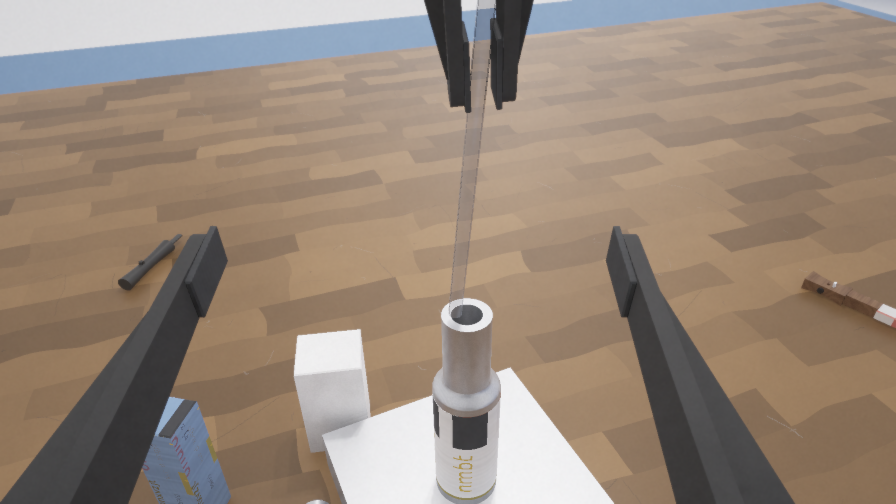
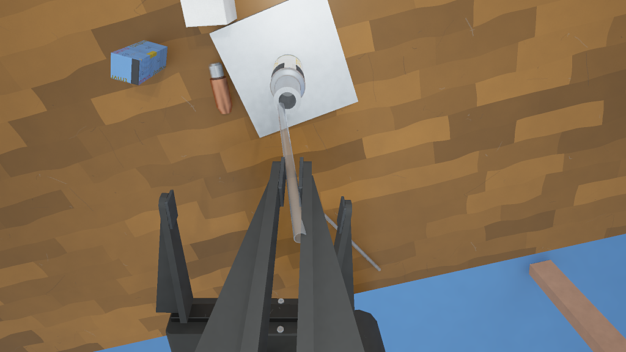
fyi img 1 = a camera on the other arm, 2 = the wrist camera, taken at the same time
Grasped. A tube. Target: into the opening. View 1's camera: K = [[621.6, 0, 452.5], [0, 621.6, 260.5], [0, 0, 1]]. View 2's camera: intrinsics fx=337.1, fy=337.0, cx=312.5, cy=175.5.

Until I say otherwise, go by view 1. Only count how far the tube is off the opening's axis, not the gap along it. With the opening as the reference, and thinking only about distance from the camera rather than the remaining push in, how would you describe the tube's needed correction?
Further from the camera
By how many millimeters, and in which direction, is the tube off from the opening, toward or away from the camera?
2.9 mm toward the camera
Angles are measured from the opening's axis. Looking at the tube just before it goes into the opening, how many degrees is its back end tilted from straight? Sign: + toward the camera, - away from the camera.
+3°
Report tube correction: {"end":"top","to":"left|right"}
{"end":"top","to":"left"}
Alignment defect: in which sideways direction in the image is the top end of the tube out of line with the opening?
Right
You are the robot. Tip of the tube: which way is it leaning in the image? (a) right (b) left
b
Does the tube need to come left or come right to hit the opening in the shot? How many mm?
Right, 4.2 mm
